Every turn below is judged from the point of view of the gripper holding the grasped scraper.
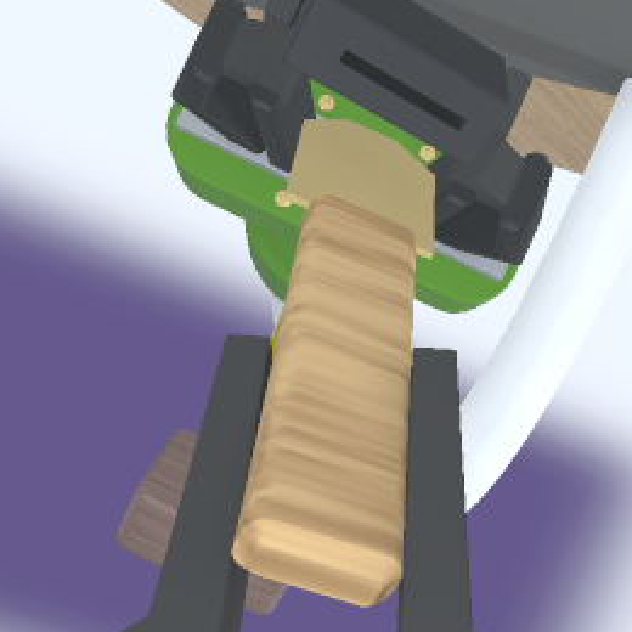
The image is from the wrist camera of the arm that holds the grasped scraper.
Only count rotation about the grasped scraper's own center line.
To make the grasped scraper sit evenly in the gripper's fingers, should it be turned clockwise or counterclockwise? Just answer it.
counterclockwise
